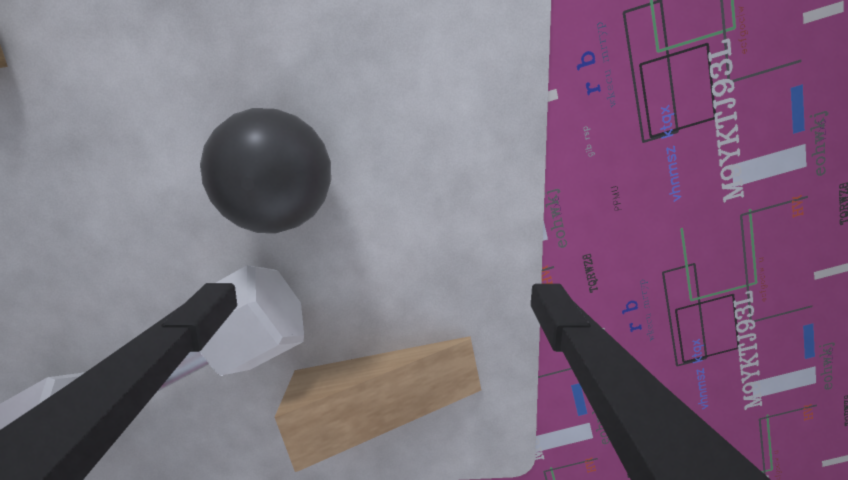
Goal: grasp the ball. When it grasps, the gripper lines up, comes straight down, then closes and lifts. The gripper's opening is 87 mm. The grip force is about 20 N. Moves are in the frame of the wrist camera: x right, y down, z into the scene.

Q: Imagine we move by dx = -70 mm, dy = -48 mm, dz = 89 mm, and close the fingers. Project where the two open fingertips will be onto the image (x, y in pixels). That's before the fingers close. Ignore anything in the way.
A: (164, 174) and (344, 175)

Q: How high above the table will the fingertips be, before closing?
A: 37 mm

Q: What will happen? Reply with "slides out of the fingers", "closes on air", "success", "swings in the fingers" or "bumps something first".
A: success

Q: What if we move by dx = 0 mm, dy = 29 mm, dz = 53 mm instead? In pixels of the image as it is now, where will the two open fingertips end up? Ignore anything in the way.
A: (288, 351) and (501, 351)

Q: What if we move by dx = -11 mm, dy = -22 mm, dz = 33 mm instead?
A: (241, 225) and (479, 225)

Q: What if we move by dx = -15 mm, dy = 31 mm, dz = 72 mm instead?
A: (267, 345) and (462, 345)

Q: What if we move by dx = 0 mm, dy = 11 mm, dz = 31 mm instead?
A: (270, 315) and (511, 315)
